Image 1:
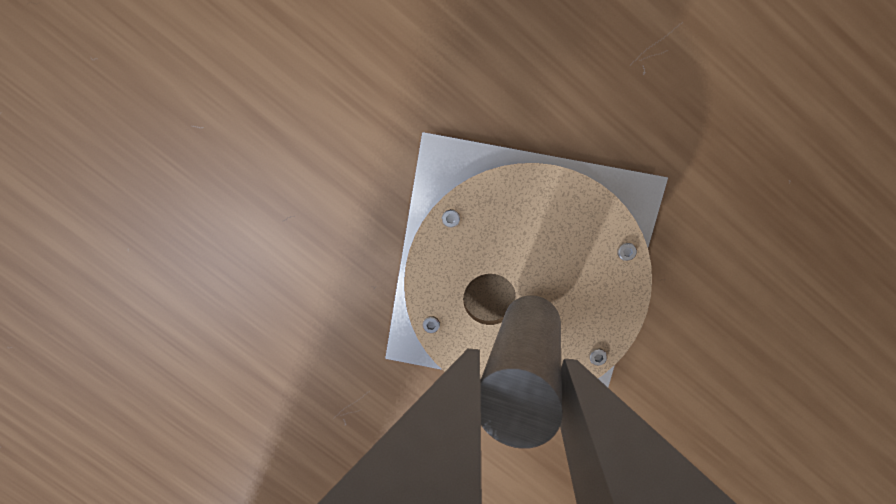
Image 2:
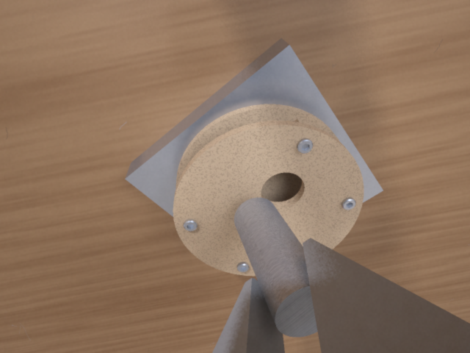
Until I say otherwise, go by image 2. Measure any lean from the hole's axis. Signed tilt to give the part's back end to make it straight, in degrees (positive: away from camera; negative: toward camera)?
+8°

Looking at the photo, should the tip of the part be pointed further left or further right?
It should be pointed further right.

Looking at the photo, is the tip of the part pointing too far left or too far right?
It's pointing too far left.

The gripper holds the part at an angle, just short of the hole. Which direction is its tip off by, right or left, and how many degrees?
Left, 10 degrees

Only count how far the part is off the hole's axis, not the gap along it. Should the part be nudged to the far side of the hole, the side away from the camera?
No

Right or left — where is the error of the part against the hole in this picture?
Left

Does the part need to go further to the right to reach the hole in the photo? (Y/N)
Y

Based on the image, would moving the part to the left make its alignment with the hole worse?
Yes
